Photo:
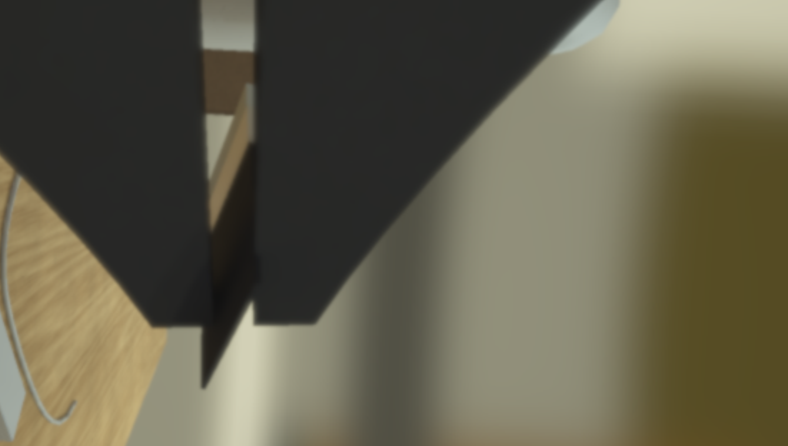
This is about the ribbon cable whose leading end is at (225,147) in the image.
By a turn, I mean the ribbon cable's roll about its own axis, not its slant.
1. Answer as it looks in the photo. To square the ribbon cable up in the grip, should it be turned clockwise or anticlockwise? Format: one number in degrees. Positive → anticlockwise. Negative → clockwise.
17
